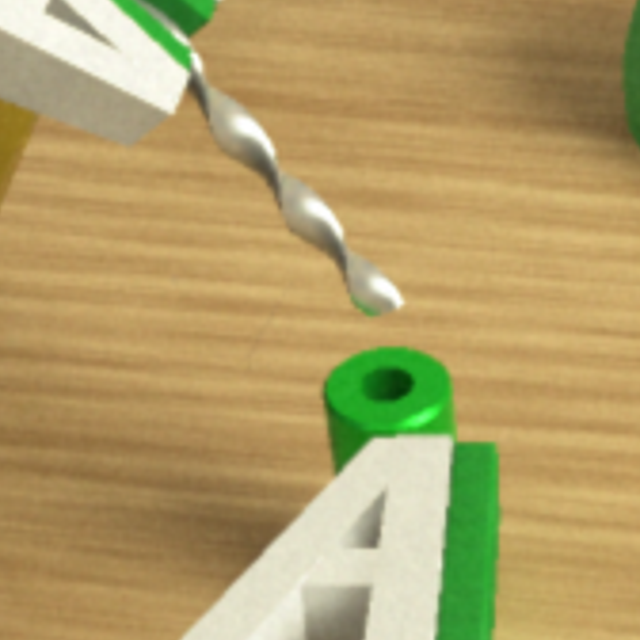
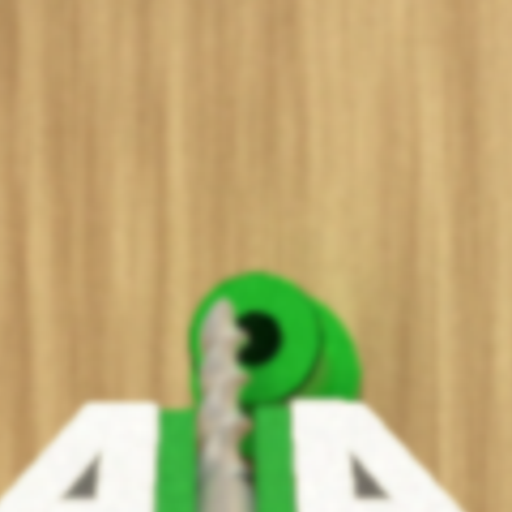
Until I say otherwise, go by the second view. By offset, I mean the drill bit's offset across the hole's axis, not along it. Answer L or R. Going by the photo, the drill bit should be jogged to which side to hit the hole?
R
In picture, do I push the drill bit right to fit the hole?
Yes
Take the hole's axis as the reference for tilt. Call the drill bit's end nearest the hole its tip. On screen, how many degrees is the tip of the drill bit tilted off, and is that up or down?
29°, up
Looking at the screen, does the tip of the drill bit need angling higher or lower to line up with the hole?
Lower
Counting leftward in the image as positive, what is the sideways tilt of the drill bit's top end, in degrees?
-6°
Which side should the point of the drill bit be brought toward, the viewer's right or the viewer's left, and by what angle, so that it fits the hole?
The viewer's right, 6°
